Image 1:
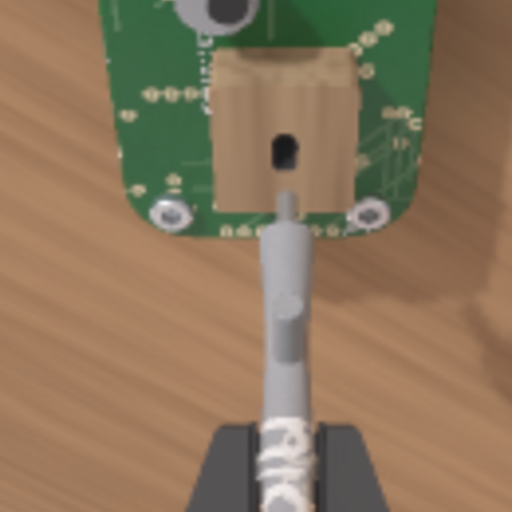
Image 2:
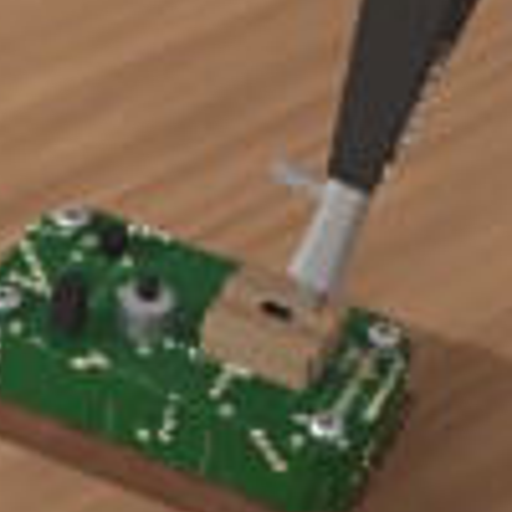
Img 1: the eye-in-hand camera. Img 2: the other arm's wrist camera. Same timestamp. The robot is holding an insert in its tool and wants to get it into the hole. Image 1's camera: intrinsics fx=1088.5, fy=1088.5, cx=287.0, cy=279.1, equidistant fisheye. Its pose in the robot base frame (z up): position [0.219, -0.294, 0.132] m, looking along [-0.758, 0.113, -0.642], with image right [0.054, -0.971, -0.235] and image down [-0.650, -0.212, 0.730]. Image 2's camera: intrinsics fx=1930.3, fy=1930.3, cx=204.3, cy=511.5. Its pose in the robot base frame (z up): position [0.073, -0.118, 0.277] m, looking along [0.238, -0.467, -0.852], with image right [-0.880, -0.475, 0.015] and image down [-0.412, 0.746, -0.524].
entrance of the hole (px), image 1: [284, 153]
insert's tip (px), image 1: [287, 203]
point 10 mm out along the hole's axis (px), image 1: [285, 222]
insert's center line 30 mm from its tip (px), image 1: [287, 469]
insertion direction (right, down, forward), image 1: [-0.01, -0.75, 0.66]
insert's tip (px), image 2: [307, 303]
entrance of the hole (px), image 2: [277, 310]
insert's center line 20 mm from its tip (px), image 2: [347, 199]
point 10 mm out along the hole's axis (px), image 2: [287, 257]
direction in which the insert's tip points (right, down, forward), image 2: [-0.23, 0.63, 0.74]
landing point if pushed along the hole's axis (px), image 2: [304, 319]
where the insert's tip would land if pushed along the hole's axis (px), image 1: [287, 182]

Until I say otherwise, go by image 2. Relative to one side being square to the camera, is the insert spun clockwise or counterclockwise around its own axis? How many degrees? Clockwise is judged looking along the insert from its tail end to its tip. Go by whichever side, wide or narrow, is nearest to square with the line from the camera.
Hard to tell from this view: somewhere between 29° clockwise and 32° counterclockwise. I'd look again from closer, or from another side.

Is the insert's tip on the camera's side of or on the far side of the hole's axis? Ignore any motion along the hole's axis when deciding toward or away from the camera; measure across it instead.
camera's side

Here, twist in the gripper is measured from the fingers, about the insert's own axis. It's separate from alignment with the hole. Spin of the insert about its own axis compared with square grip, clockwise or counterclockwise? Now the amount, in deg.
Hard to tell from this view: somewhere between 24° clockwise and 4° counterclockwise. I'd look again from closer, or from another side.

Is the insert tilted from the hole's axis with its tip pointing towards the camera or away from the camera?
away

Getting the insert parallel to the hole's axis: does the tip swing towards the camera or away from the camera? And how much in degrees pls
towards, 2°

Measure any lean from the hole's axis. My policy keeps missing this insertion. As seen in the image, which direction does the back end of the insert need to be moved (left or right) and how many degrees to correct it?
Left, 7 degrees

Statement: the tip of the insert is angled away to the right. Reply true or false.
false

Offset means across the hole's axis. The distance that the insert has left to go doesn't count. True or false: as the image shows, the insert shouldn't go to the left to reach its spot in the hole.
False

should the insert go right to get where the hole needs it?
no

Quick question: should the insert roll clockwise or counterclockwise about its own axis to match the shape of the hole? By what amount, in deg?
Can't tell exactly from this view: somewhere between 22° clockwise and 6° counterclockwise. I'd look again from closer, or from another side.
